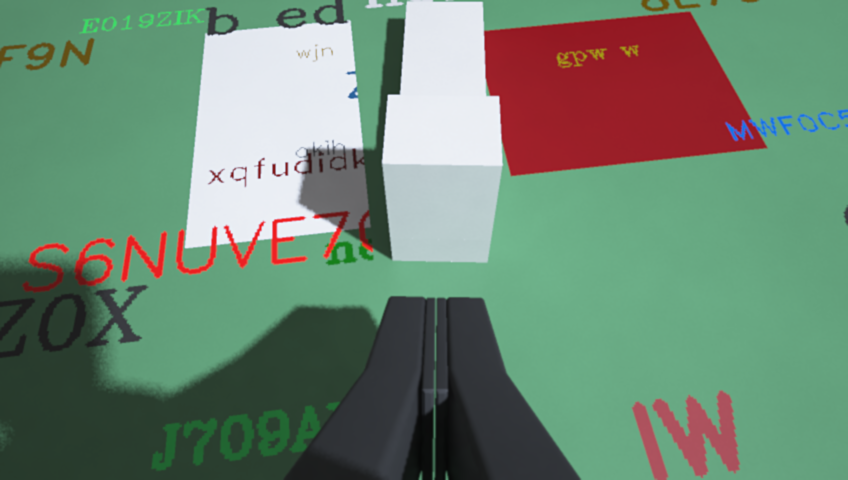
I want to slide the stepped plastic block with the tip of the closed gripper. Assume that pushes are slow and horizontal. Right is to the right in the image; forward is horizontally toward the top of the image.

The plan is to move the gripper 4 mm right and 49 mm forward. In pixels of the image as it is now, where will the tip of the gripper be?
(448, 170)

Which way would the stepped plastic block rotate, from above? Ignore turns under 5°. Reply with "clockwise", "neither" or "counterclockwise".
neither
